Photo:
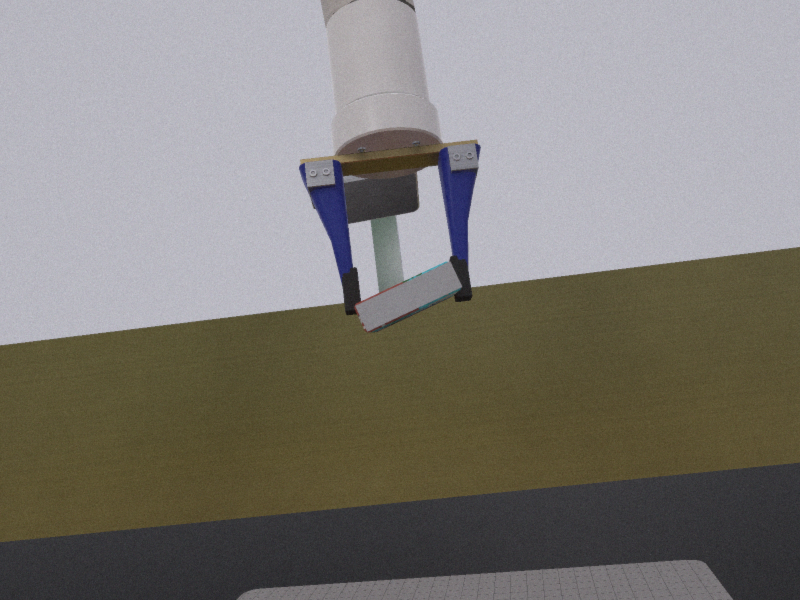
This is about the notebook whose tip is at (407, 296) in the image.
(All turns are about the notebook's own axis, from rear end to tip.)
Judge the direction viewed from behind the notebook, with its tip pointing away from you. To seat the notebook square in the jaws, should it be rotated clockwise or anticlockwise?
Anticlockwise

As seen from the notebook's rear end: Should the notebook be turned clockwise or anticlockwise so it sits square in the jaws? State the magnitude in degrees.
18° anticlockwise

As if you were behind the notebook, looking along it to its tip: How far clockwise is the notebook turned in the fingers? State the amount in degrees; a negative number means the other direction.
18
